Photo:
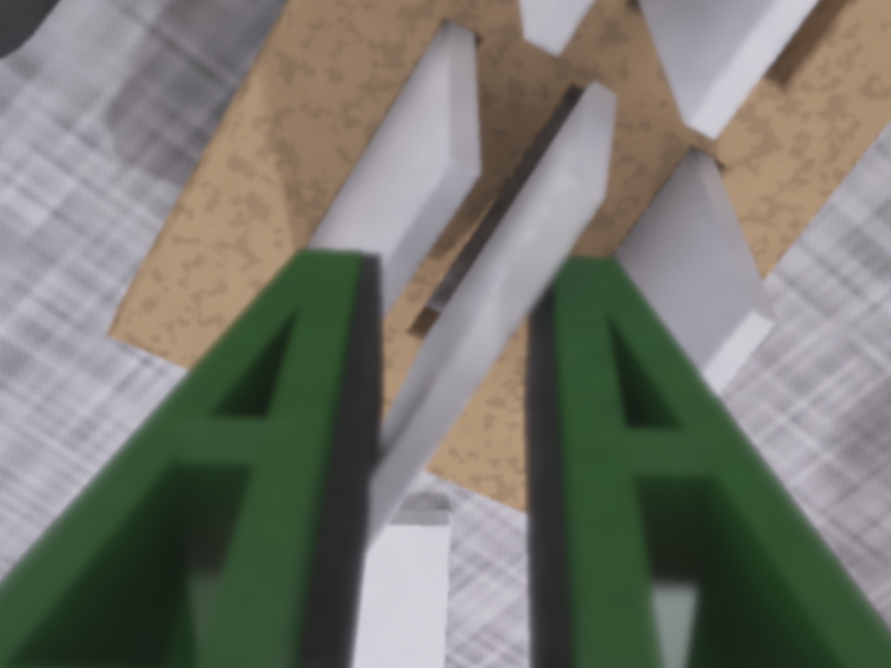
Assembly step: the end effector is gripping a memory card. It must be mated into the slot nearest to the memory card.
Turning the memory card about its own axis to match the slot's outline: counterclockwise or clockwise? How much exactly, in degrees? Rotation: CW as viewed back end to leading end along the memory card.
0.8 degrees counterclockwise
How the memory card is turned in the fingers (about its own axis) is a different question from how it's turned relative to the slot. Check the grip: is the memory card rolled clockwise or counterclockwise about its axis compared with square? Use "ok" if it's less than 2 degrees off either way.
Clockwise
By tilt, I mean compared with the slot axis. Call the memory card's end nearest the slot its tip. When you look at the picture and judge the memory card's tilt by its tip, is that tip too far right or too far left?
The tip is too far right.
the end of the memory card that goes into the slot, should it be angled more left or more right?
left
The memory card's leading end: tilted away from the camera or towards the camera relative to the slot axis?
Away
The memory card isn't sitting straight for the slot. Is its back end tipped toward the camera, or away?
Toward
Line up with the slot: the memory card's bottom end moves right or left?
Left
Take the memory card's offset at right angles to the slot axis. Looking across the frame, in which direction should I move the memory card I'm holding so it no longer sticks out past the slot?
To the left.
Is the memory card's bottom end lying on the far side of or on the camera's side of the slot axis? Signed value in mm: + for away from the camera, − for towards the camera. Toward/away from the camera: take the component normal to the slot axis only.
-1.6
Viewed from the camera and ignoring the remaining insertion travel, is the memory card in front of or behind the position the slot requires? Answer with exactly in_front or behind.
in_front
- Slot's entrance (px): (504, 222)
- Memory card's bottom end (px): (518, 219)
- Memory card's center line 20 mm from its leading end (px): (485, 306)
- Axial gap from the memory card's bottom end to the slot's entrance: 2.4 mm
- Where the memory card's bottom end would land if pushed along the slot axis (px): (517, 203)
